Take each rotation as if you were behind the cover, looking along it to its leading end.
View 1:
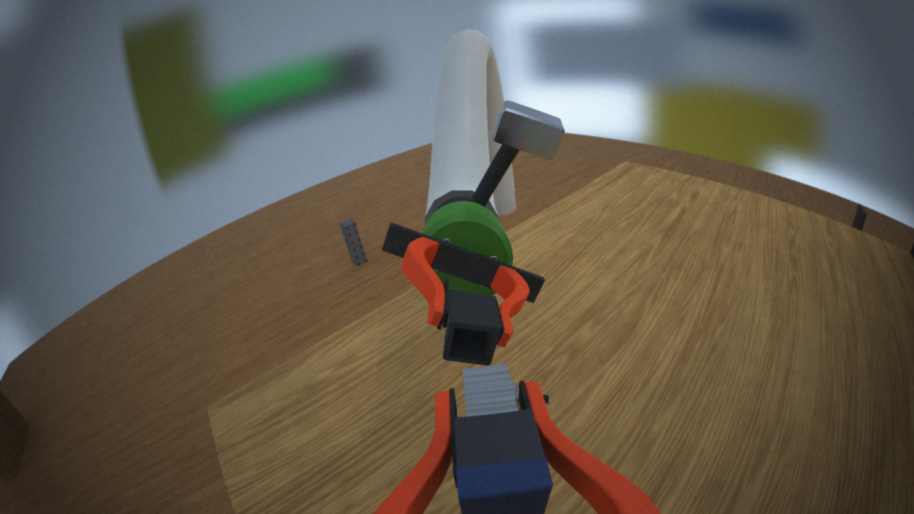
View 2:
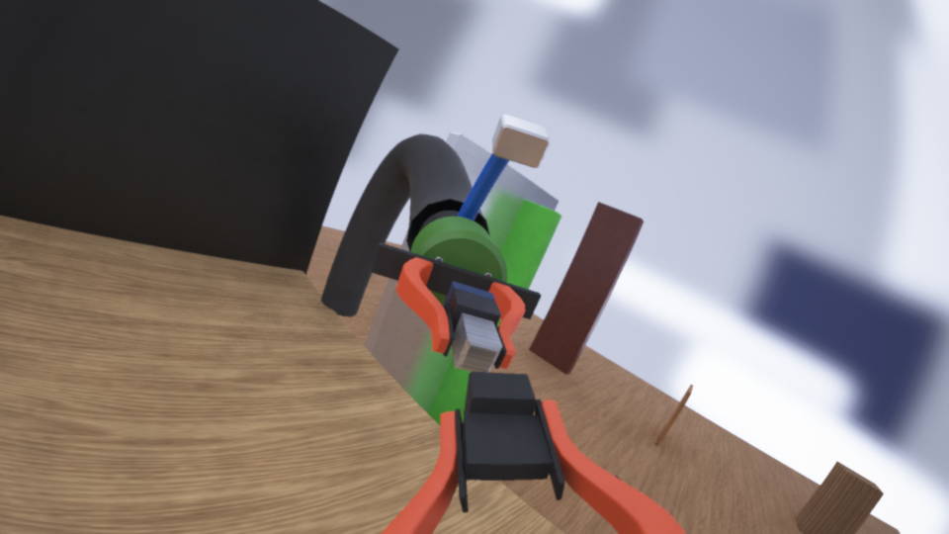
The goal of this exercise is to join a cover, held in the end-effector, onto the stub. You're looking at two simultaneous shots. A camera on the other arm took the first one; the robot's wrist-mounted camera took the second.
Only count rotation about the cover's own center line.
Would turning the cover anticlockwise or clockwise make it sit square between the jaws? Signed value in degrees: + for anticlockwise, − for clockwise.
12
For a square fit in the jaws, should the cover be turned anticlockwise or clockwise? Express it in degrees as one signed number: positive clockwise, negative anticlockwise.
-12
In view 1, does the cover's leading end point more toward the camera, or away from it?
Toward
